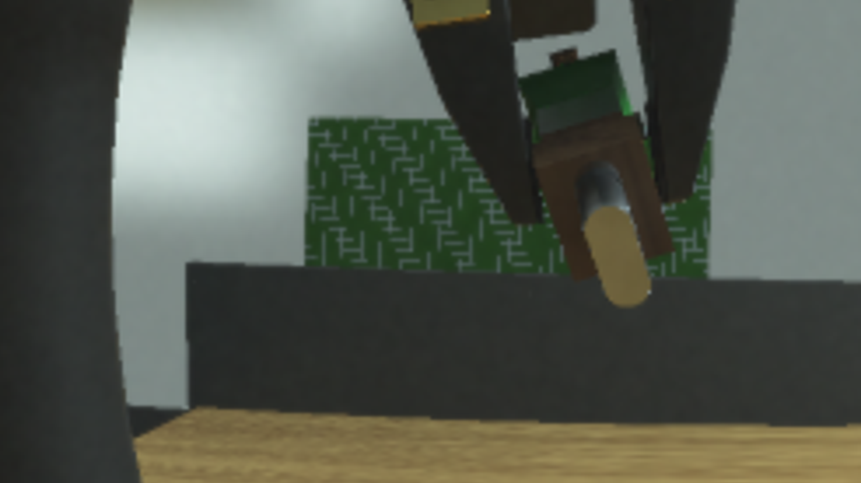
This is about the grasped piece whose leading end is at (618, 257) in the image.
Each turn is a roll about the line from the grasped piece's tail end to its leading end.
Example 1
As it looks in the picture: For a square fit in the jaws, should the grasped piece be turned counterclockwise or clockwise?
clockwise
